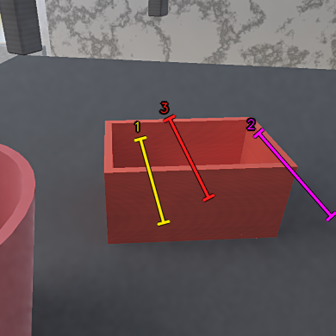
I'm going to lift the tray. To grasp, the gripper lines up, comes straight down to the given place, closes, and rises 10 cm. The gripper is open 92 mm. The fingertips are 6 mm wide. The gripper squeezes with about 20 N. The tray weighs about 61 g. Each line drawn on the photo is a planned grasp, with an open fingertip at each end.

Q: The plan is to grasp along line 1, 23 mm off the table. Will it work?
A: Yes
